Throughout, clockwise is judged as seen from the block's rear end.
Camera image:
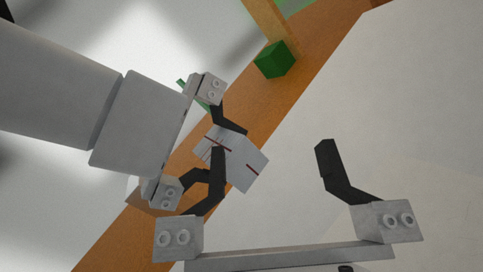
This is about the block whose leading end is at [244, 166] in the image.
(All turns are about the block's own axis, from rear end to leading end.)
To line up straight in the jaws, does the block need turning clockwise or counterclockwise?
Clockwise

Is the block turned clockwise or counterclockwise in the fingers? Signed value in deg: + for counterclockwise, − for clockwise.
18
